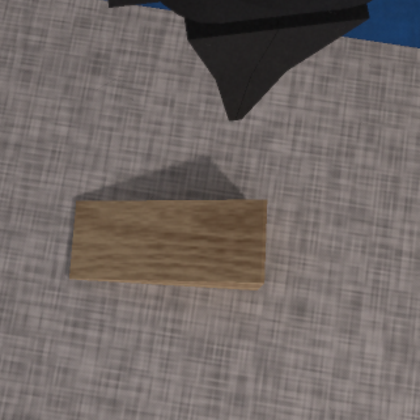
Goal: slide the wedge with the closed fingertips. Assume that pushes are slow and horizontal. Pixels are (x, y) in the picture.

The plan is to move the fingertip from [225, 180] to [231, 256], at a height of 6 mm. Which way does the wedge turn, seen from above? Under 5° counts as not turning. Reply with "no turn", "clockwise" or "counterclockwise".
clockwise
